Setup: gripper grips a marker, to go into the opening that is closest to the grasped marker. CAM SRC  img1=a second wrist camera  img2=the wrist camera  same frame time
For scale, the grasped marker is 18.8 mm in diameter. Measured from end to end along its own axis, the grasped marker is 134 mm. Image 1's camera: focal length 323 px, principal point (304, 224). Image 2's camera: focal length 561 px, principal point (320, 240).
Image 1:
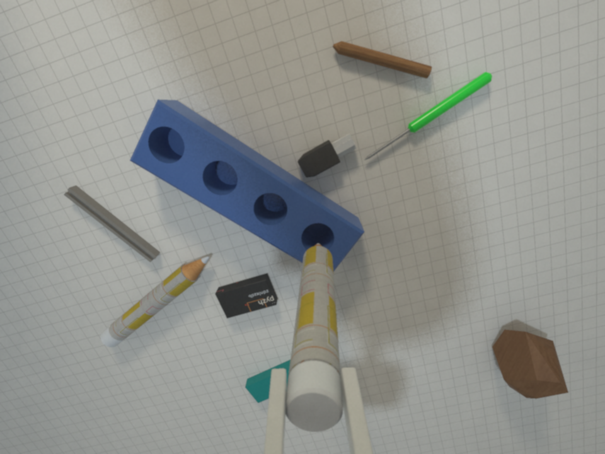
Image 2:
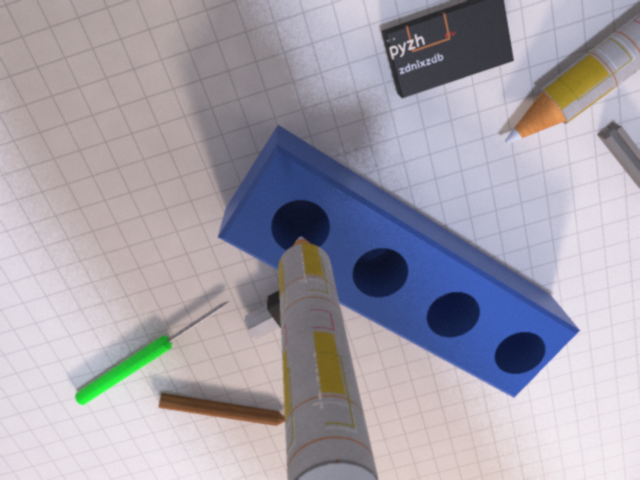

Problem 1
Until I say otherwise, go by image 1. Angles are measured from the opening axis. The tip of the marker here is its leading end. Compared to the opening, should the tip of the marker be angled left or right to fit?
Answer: Left.

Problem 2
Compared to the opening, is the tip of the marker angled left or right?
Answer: Right.

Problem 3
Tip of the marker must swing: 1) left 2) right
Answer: 1
